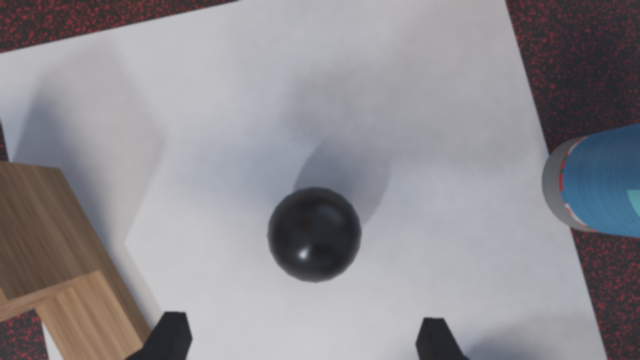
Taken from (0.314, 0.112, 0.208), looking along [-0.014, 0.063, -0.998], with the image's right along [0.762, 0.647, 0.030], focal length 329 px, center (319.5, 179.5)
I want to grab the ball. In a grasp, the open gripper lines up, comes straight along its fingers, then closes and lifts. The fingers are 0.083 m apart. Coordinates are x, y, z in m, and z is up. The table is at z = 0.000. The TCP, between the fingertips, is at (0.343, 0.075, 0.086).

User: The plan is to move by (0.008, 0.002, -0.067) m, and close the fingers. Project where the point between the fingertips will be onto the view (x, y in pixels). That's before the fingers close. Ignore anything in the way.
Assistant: (319, 288)

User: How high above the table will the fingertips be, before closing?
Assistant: 0.018 m

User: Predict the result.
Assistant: It slips out as the fingers close.
